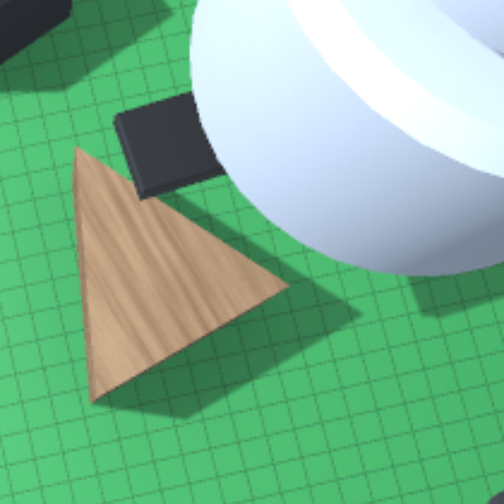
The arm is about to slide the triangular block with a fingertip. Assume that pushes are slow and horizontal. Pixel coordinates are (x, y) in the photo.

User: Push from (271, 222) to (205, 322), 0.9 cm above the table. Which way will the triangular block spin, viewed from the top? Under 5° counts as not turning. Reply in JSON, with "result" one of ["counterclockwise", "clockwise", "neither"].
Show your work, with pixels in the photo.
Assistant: In the photo, it goes mostly down.
The center of mass is at (146, 285). Projected to the push's height, it's at (143, 290).
The push's line passes right of the center of mass.
Pushing down, right of the center of mass, turns it clockwise.
Answer: {"result": "clockwise"}
